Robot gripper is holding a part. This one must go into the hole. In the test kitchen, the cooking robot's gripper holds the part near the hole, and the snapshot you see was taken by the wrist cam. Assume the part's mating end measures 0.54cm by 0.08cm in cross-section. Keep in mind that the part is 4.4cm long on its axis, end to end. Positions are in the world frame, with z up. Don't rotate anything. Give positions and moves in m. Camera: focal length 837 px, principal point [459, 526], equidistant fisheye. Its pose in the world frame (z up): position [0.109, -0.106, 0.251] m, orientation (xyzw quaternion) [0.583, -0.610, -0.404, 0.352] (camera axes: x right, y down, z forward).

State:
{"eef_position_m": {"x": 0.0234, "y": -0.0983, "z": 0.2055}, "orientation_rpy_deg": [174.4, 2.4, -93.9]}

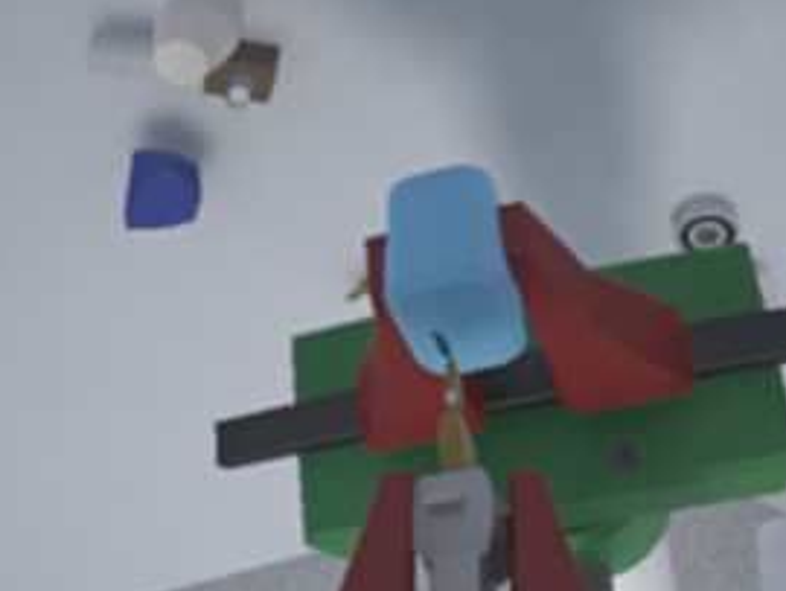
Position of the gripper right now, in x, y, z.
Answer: {"x": 0.0234, "y": -0.0983, "z": 0.2055}

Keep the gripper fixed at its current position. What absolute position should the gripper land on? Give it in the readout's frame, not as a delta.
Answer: {"x": 0.0234, "y": -0.0983, "z": 0.2055}

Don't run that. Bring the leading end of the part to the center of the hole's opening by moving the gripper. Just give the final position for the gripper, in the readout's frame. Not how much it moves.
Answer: {"x": 0.0228, "y": -0.0966, "z": 0.2026}
